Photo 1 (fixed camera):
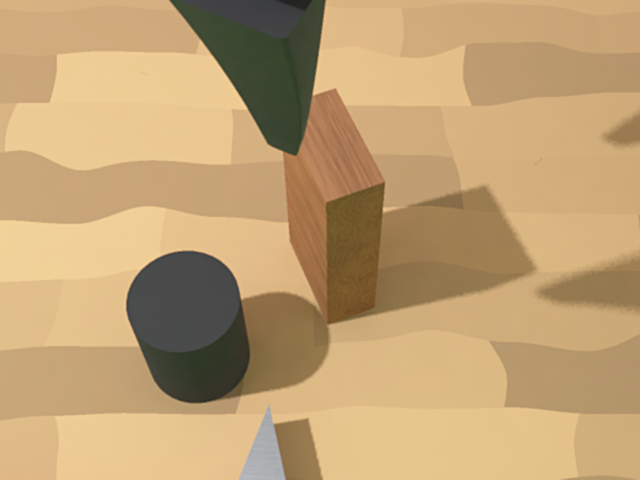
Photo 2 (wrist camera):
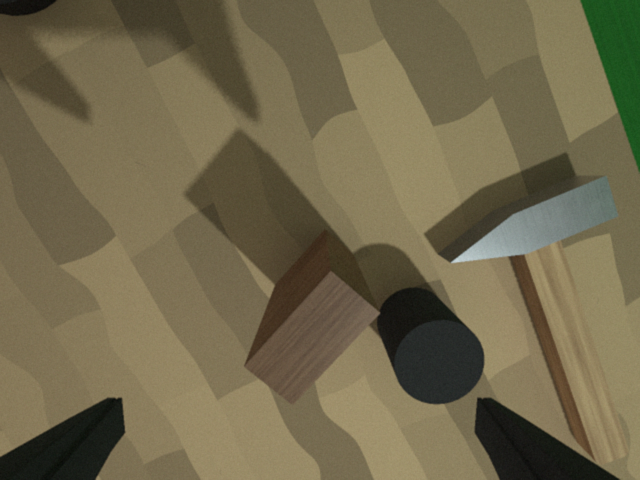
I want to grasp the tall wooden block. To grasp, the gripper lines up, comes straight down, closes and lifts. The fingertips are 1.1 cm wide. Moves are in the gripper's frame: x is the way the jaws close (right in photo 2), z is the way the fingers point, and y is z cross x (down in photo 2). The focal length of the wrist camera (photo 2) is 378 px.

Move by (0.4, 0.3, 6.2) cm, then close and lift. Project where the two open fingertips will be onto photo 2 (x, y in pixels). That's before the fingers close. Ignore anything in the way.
(205, 332) and (425, 332)

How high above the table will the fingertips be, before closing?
11.7 cm

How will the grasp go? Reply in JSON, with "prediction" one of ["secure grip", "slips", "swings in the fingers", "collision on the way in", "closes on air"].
{"prediction": "secure grip"}

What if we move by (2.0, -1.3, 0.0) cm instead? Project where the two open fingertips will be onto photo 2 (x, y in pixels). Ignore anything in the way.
(194, 371) and (552, 371)

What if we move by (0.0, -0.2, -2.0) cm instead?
(78, 460) and (512, 459)

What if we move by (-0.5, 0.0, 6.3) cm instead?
(183, 324) and (404, 324)

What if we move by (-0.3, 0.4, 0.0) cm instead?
(115, 428) and (463, 428)

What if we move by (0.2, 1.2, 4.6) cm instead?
(190, 369) and (431, 369)

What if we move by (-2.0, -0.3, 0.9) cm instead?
(69, 385) and (394, 385)

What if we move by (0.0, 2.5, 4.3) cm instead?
(184, 403) and (425, 403)
